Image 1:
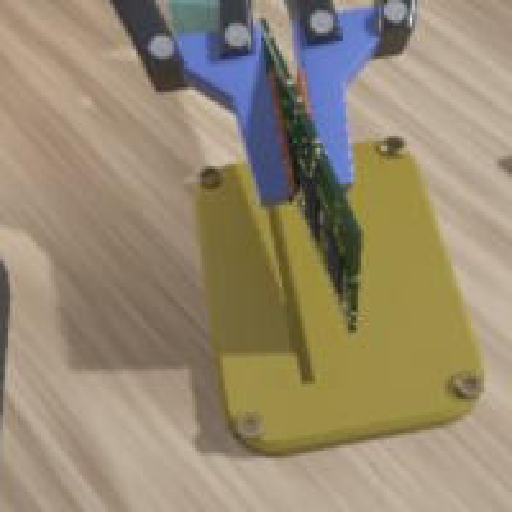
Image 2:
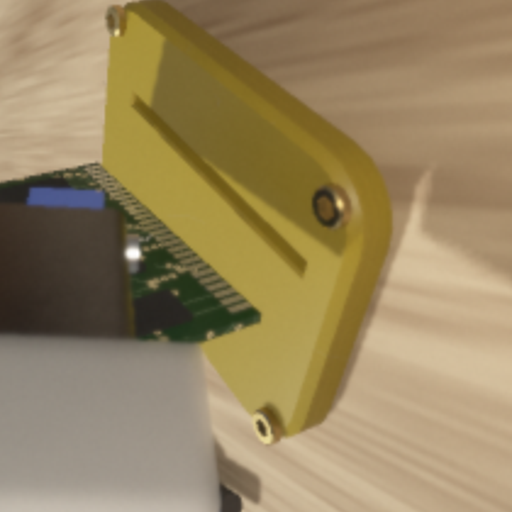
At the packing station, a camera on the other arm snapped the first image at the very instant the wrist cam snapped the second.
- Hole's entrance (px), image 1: (284, 272)
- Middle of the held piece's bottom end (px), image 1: (310, 229)
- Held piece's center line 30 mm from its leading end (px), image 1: (306, 143)
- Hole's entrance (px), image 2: (204, 170)
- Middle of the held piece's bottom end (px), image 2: (166, 228)
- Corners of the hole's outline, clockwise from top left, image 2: (132, 93), (304, 262), (301, 275), (131, 104)
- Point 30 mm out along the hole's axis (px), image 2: (48, 205)
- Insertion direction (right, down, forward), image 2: [0.88, -0.21, 0.43]
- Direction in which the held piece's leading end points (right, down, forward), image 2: [0.88, -0.21, 0.43]
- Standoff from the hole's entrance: 9.5 mm
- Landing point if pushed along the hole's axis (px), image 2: (211, 216)
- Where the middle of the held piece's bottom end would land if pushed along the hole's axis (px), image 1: (311, 252)
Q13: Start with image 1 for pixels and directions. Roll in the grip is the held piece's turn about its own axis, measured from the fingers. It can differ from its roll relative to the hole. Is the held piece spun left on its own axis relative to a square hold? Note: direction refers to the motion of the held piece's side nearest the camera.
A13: No
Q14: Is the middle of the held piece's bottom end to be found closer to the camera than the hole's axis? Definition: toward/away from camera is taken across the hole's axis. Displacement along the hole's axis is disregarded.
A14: No
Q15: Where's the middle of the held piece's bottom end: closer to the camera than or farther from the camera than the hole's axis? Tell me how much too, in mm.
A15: Farther, 5.3 mm
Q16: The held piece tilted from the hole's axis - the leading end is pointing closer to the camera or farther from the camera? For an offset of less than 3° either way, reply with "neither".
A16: neither
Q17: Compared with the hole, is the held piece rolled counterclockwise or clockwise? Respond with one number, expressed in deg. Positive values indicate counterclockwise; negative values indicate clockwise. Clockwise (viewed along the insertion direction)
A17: 8
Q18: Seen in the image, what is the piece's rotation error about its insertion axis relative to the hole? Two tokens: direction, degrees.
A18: anticlockwise 8
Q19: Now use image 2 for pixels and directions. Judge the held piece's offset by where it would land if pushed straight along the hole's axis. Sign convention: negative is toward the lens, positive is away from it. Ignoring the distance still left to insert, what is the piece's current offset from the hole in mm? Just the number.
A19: 1.4
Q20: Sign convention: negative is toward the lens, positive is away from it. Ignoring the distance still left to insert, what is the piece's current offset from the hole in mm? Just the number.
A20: 1.4
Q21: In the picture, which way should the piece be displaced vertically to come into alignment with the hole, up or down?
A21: Up
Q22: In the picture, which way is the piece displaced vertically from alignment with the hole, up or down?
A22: Down
